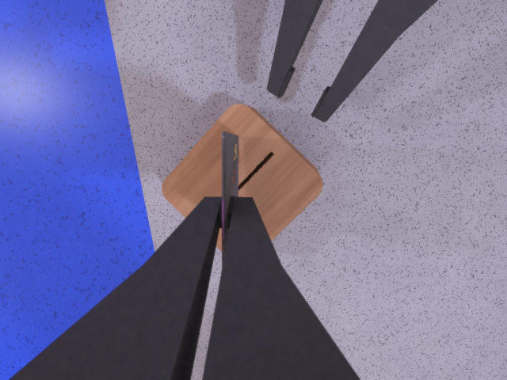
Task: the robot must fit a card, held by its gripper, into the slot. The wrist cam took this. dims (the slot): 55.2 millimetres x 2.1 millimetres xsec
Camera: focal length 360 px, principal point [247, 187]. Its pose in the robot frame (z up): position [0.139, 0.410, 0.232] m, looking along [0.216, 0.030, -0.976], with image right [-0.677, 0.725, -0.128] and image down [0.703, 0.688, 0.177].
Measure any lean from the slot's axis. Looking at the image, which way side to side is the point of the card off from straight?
Left
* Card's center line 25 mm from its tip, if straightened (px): [229, 194]
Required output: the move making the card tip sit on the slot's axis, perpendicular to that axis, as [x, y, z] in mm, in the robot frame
[1.8, 1.4, 0.0]
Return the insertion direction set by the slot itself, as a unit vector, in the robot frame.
[0.00, 0.00, -1.00]
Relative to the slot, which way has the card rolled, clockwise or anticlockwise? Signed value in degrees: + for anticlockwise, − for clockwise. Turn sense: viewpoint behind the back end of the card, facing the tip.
43
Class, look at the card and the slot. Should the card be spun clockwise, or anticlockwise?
clockwise
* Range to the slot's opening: 20.2 cm
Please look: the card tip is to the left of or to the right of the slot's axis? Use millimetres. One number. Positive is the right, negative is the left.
0.2
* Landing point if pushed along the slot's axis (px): [238, 184]
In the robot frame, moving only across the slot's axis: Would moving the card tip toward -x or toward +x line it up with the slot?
+x
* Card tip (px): [237, 185]
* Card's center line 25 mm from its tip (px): [235, 191]
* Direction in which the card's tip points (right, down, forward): [0.03, -0.13, 0.99]
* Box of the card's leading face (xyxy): [236, 138, 238, 231]
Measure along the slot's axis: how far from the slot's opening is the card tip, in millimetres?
Hard to tell when looking along the axis: roughly 0 to 16 mm. A side view would settle it.
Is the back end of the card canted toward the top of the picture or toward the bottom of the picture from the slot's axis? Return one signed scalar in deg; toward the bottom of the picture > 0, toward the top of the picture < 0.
-3
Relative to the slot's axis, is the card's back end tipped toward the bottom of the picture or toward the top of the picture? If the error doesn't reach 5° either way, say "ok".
ok
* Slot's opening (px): [238, 188]
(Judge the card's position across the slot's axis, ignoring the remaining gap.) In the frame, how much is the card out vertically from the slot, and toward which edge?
2.3 mm, toward the top edge
